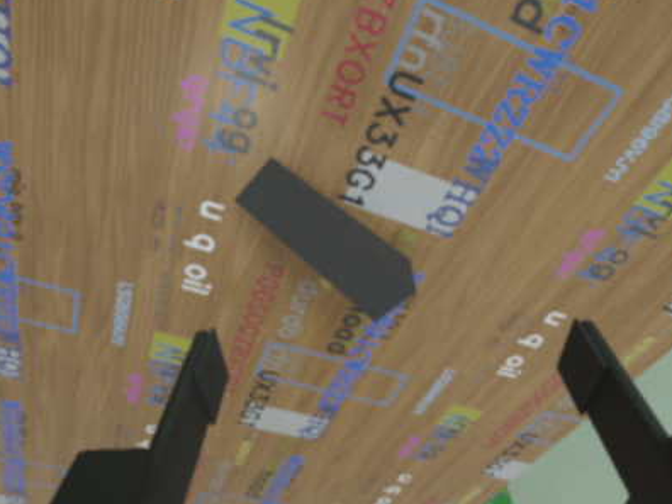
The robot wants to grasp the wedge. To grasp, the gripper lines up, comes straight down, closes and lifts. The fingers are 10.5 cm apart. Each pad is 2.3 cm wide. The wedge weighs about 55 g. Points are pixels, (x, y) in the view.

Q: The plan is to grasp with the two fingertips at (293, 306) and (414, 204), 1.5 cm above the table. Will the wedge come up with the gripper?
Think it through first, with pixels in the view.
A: Way in: clear.
The fingers overlap it by 0.8 cm from their tips.
Width at the pads: 3.5 cm
Once gripped, the pads press on it head-on.
Weight: about 55 g
Center of mass: (345, 253), 0.3 cm horizontally from the middle of where it's gripped
The pads can hold that.
Answer: Yes
